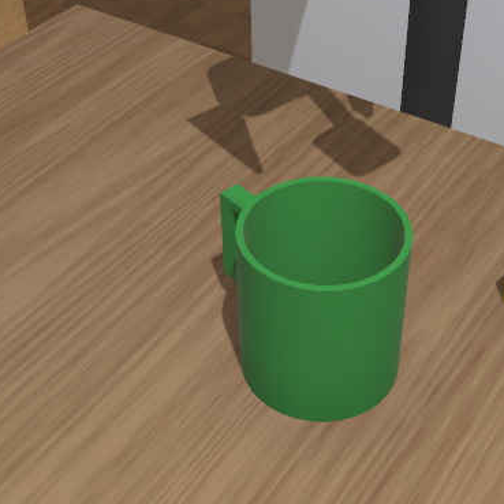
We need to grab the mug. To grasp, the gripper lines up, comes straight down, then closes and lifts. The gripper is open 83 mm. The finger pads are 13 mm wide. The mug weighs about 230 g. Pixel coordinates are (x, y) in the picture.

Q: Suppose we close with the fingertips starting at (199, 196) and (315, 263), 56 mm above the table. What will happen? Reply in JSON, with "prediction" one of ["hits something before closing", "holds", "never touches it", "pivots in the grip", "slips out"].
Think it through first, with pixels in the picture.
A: Way in: clear.
The fingers overlap it by 33 mm from their tips.
Width at the pads: 33 mm
Once gripped, the pads press on it about 5° from head-on.
Weight: about 230 g
Center of mass: (312, 302), 46 mm horizontally from the middle of where it's gripped
The pads can hold that.
Answer: {"prediction": "holds"}
